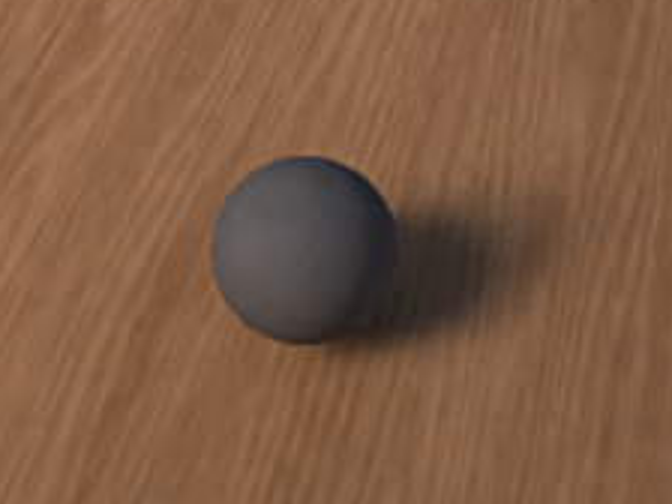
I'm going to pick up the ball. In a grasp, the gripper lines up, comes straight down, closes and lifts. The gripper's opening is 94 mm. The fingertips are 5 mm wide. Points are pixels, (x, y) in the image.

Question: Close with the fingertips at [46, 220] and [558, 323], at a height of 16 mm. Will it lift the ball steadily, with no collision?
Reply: Yes
